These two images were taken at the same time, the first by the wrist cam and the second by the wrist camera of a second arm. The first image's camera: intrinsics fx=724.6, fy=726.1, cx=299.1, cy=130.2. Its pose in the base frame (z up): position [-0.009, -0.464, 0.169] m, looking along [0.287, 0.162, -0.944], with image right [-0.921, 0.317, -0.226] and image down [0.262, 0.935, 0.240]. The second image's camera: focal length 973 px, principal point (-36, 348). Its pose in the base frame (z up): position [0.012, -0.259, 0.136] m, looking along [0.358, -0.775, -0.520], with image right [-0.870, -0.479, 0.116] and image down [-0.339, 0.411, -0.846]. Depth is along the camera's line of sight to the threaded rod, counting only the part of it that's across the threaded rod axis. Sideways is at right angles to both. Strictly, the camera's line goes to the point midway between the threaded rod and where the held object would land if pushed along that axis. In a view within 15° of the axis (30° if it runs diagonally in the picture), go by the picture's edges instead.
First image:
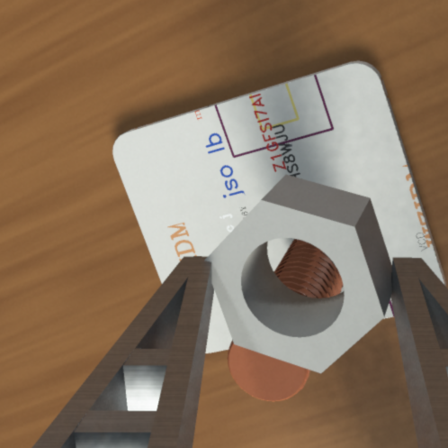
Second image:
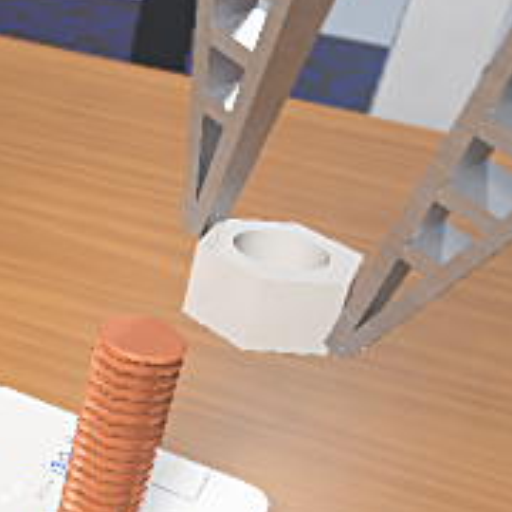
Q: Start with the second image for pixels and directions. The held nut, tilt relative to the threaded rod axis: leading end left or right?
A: right
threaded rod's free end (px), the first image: (266, 365)
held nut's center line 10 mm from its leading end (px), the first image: (297, 278)
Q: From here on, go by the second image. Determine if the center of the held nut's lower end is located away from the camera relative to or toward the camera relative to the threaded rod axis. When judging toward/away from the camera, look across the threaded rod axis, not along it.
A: away
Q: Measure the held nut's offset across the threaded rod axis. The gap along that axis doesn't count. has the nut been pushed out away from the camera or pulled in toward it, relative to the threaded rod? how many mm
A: pushed out away from the camera, 16.3 mm
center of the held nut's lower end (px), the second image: (262, 318)
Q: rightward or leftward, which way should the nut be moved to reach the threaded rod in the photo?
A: leftward
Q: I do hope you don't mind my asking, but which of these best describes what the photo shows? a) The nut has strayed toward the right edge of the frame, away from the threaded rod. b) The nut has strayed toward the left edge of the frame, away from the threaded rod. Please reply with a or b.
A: a
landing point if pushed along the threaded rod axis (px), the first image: (314, 252)
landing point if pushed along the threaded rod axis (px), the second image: (261, 321)
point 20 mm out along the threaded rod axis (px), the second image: (168, 228)
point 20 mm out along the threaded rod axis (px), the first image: (232, 434)
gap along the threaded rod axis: 0.7 mm
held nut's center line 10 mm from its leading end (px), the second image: (276, 268)
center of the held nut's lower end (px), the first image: (313, 253)
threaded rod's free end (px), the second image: (142, 334)
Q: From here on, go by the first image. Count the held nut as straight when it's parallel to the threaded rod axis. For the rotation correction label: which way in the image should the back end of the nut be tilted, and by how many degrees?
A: Right, 2.1°
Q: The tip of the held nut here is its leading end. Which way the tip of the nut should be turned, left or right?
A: It should be turned to the left.
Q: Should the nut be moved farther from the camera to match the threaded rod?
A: Yes
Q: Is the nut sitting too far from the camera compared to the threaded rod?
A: No
